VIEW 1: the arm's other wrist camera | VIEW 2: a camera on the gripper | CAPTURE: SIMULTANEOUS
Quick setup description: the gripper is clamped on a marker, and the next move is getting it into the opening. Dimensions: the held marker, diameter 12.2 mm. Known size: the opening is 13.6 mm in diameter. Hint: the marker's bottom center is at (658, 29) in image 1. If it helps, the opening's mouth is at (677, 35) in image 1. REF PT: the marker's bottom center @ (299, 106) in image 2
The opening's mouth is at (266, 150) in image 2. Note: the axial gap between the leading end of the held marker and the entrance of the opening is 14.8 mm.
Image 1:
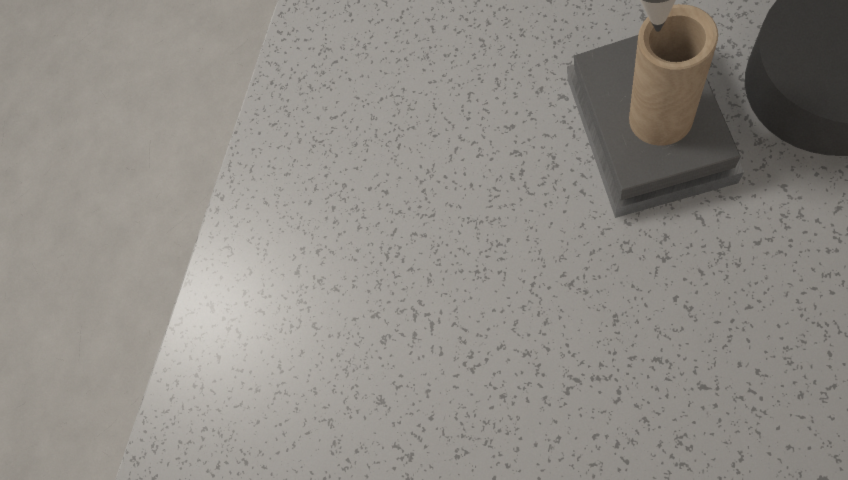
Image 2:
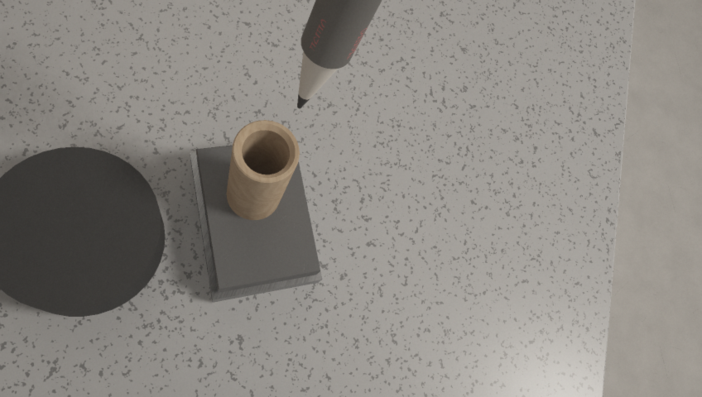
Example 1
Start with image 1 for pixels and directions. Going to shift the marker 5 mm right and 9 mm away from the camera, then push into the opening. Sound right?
Not yet. Swing the marker's tail end 3° right and 10° away from the camera, pivoting on its bottom. Then make that move, and guide it straight in.
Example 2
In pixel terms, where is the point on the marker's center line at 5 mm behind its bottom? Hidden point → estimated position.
(658, 19)
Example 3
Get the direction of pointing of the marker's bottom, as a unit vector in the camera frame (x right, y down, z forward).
[0.33, 0.14, 0.93]
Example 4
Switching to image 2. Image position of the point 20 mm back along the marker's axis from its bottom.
(320, 59)
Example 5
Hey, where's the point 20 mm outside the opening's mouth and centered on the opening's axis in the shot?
(274, 121)
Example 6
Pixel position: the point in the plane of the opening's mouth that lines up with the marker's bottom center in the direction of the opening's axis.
(291, 128)
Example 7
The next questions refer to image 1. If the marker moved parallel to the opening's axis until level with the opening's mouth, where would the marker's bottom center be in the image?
(652, 64)
